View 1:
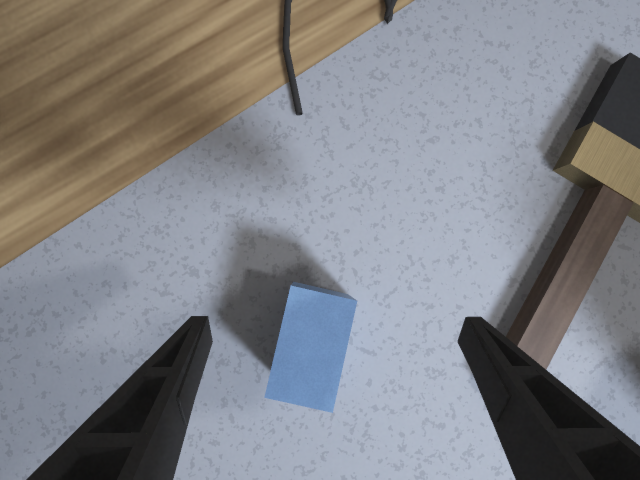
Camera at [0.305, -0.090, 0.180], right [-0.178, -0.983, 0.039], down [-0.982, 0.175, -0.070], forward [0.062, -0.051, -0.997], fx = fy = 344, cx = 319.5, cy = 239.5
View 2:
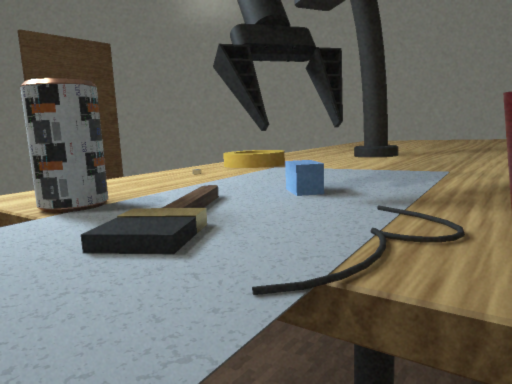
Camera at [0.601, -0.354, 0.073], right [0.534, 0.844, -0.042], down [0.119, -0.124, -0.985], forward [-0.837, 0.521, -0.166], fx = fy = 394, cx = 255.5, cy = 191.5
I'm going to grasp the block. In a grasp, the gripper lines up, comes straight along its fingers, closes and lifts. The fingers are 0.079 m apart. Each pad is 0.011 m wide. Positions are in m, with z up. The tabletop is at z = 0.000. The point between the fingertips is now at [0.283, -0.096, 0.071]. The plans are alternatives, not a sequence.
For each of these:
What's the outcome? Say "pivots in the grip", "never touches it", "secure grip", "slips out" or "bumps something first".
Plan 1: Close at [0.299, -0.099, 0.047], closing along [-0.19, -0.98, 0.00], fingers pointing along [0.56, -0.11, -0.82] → never touches it
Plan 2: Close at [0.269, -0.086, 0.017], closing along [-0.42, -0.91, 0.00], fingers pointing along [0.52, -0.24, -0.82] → secure grip
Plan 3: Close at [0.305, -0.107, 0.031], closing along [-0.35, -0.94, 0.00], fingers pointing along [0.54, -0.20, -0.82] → never touches it
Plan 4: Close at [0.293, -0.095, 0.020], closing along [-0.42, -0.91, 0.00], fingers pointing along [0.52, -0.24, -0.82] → secure grip
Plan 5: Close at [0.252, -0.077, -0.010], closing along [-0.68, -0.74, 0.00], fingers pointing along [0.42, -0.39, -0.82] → bumps something first
